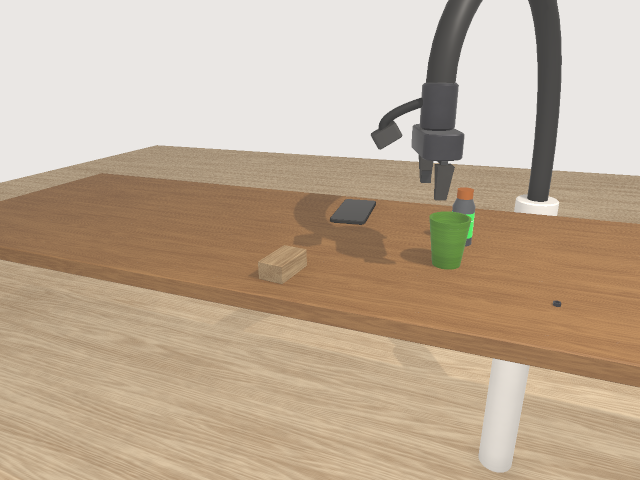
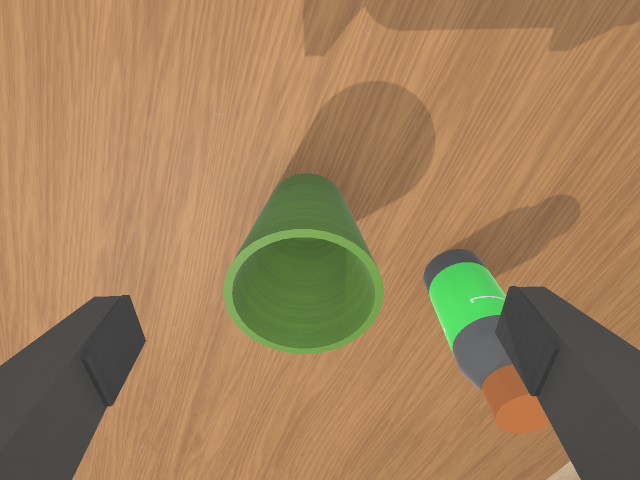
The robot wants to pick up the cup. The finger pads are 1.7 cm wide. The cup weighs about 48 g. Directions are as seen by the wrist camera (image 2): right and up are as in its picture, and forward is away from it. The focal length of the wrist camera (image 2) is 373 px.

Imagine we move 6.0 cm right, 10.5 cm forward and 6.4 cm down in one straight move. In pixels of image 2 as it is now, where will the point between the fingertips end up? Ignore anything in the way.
(428, 392)

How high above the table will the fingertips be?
6.8 cm

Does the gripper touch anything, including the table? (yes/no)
yes
